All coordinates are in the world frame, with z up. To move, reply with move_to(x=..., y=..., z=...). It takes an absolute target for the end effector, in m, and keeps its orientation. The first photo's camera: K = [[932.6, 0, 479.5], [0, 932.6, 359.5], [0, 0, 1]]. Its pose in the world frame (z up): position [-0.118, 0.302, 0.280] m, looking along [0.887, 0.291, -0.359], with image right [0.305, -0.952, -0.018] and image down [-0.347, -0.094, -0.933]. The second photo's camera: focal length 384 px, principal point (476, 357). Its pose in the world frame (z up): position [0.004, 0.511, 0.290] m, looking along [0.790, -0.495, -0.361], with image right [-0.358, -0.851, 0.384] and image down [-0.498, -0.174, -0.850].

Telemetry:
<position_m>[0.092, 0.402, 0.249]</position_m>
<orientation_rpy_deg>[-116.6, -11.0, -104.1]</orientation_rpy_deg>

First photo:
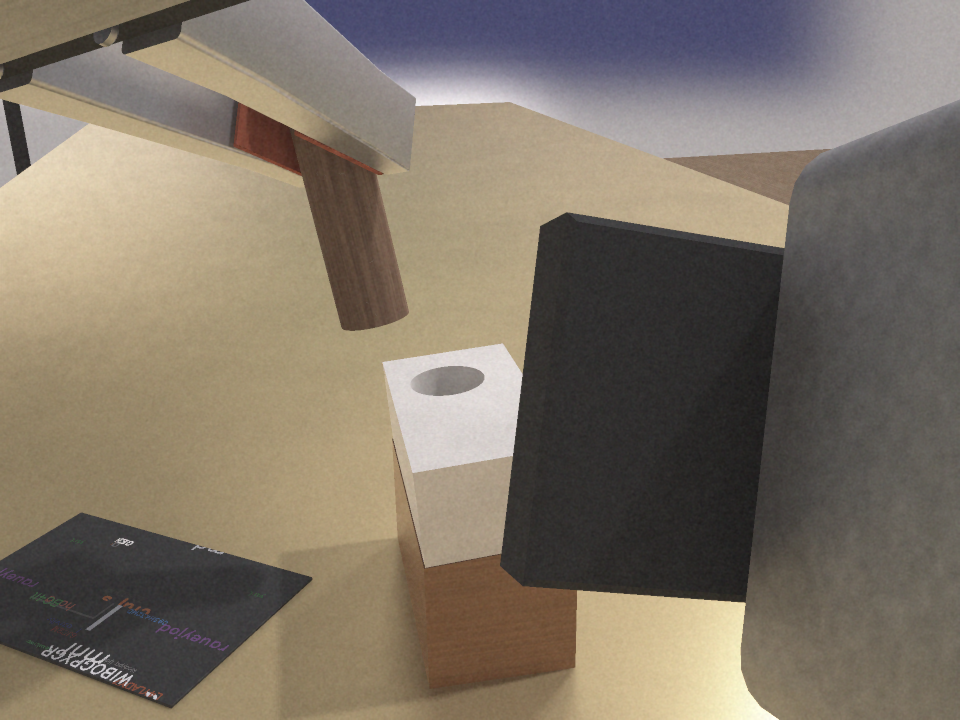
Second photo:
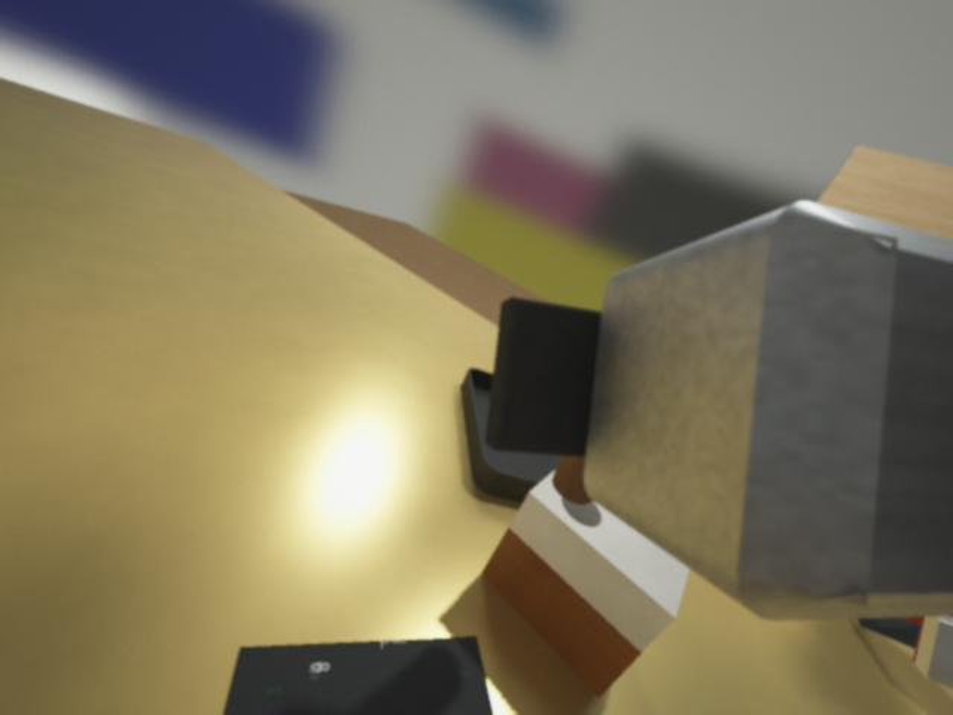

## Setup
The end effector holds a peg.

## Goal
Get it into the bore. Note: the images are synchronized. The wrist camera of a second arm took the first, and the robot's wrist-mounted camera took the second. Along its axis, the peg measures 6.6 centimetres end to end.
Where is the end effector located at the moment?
[0.092, 0.402, 0.249]
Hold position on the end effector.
move_to(x=0.092, y=0.402, z=0.249)
